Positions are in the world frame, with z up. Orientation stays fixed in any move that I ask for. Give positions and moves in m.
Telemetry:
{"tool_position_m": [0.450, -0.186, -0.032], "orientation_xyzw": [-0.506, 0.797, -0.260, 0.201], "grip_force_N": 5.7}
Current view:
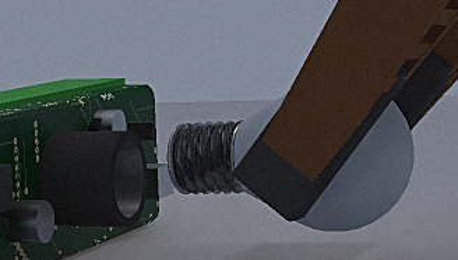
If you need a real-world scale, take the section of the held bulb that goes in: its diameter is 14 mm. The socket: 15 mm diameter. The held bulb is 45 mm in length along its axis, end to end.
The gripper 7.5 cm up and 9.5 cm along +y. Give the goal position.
[0.450, -0.091, 0.043]
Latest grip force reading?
5.7 N
